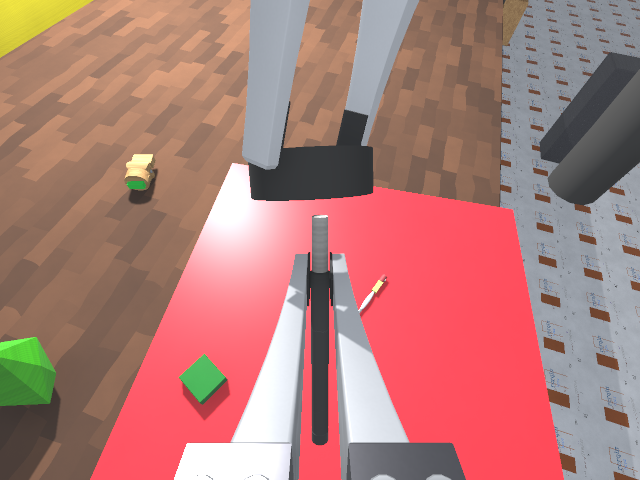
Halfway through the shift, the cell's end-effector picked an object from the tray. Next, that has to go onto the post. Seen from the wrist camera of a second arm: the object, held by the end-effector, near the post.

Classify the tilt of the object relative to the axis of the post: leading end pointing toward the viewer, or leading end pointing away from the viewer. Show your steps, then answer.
If it were straight, the object would be seen about 83° from end-on
It's seen about 86° from end-on
Its back end leans 86 - 83 = 3° away from the viewer, so its leading end points toward the viewer
So: Toward
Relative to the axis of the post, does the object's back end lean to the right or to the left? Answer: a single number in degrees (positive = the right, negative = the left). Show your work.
Leading end at [312, 195]
10 mm back along its center line: [311, 170]
If it were straight, that would be at [312, 170]
The difference has a component of 1.2 px to the left
At about 2.43 px/mm, that's 1.2 / 2.43 = 0.5 mm
Its back end leans asin(0.5 / 10) = 3° that way, so its leading end points to the right
So: -3
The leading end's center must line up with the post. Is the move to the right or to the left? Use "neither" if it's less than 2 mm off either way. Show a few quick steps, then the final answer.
Leading end at [312, 195], post at [320, 216]
Gap along the axis ≈ 8.9 mm
Pushed straight on, it lands at [312, 216]
Its miss has a component of 7.3 px to the left
Scale that way ≈ 2.35 px/mm
Offset = 7.3 / 2.35 = 3.1 mm
So: Right
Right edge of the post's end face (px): [328, 216]
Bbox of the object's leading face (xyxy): [251, 190, 373, 200]
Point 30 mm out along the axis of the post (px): [320, 142]
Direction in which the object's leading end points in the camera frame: [0.05, 0.98, 0.20]
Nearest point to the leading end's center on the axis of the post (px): [320, 195]
